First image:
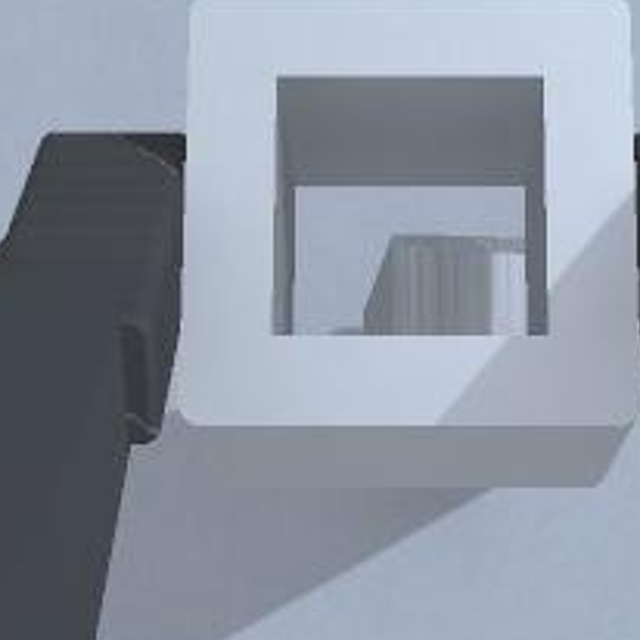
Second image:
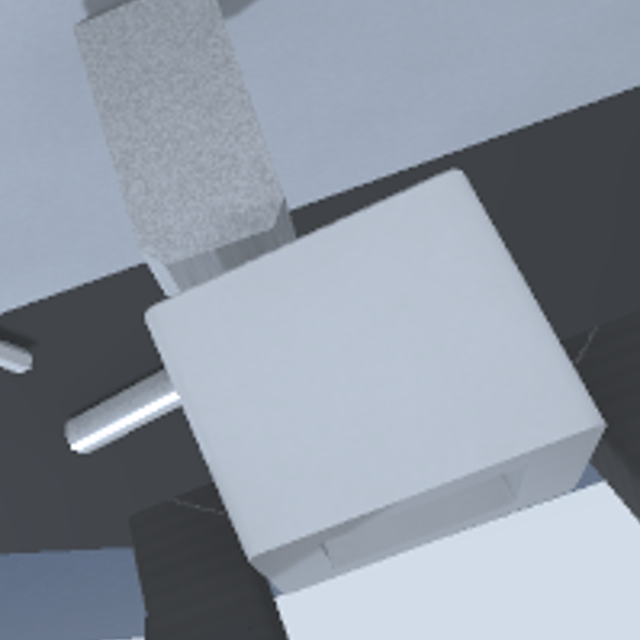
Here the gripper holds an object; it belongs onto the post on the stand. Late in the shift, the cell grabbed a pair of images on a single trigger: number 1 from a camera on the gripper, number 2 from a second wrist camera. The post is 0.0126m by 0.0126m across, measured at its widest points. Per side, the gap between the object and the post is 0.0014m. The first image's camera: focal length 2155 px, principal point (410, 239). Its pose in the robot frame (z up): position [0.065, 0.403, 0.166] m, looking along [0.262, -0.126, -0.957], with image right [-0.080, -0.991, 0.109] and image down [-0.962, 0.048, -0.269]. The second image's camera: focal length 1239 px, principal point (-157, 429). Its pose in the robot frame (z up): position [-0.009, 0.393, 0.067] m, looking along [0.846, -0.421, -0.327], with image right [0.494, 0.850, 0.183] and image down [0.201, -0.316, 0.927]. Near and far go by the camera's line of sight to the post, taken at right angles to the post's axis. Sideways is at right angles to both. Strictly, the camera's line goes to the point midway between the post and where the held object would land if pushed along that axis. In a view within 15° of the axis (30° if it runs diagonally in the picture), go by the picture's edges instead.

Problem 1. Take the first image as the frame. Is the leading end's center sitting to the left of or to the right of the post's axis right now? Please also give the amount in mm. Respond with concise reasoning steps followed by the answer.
Leading end at (410, 297), post at (486, 318)
Gap along the axis ≈ 4.8 mm
Pushed straight on, it lands at (402, 314)
Its miss has a component of 75.7 px to the left
Scale that way ≈ 14.63 px/mm
Offset = 75.7 / 14.63 = 5.2 mm
So: left, 5.2 mm

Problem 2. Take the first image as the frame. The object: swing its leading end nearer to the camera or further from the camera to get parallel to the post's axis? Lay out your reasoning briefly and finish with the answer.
Leading end at (410, 297)
20 mm back along its center line: (410, 211)
If it were straight, that would be at (448, 212)
The difference has a component of 16.9 px nearer to the camera
At about 16.65 px/mm, that's 16.9 / 16.65 = 1.0 mm
Its back end leans asin(1.0 / 20) = 3° that way, so its leading end points further from the camera
So: nearer

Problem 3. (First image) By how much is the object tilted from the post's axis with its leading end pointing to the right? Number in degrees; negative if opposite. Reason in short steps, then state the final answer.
Leading end at (410, 297)
20 mm back along its center line: (410, 211)
If it were straight, that would be at (448, 212)
The difference has a component of 33.7 px to the left
At about 17.47 px/mm, that's 33.7 / 17.47 = 1.9 mm
Its back end leans asin(1.9 / 20) = 5° that way, so its leading end points to the right
So: +5
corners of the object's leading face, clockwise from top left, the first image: (222, 114), (598, 114), (607, 488), (212, 488)
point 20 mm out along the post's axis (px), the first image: (534, 239)
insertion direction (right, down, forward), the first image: [-0.11, 0.27, 0.96]
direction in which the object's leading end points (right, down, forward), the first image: [0.00, 0.27, 0.96]
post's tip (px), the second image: (226, 265)
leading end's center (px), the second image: (309, 292)
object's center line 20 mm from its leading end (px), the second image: (412, 502)
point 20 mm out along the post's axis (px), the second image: (294, 476)
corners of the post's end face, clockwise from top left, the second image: (165, 265), (272, 228), (284, 265), (185, 299)
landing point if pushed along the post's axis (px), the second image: (292, 243)

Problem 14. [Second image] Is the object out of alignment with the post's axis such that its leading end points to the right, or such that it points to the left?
left

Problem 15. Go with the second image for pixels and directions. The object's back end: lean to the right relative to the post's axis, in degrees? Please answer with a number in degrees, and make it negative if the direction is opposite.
+6
